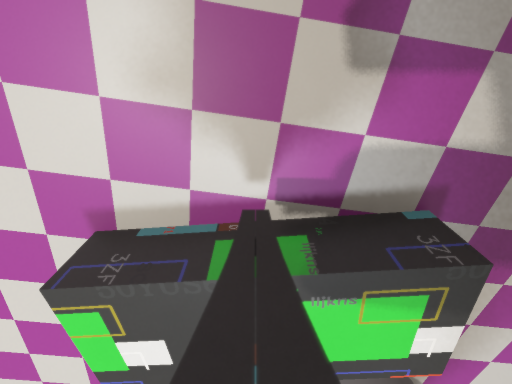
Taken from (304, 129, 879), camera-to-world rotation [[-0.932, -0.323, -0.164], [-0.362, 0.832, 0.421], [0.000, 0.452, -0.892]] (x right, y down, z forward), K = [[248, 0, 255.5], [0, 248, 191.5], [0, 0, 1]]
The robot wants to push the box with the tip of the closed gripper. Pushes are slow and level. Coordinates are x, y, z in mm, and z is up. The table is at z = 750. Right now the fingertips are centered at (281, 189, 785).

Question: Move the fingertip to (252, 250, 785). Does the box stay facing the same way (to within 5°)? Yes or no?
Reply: Yes

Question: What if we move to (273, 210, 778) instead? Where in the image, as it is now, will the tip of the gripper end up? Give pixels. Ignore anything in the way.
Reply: (255, 251)

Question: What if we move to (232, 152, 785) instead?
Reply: (394, 191)

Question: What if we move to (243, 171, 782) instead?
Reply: (347, 213)
